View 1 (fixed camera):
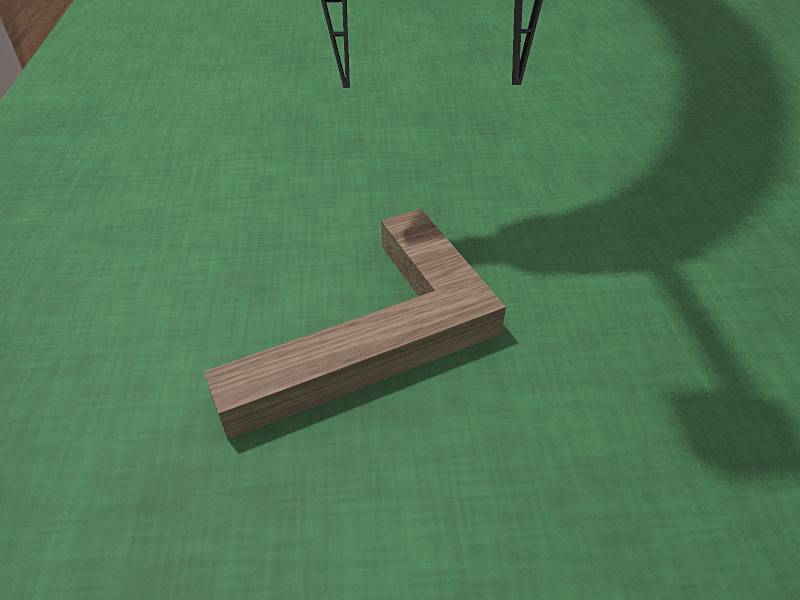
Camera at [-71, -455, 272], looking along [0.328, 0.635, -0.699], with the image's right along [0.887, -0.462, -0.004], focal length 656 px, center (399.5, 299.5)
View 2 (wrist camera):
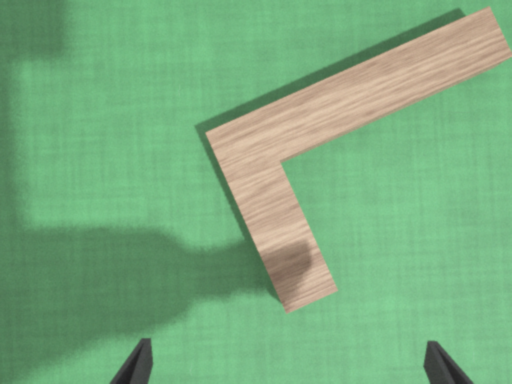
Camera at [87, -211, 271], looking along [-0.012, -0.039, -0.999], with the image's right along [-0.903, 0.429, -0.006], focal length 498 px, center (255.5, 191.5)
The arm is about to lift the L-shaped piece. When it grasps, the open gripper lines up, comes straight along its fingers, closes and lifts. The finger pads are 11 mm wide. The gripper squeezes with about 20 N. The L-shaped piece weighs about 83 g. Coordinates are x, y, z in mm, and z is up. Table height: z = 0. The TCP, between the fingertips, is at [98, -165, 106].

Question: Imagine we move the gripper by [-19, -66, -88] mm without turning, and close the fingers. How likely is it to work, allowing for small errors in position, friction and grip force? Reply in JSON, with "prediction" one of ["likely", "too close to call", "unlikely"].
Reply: {"prediction": "too close to call"}
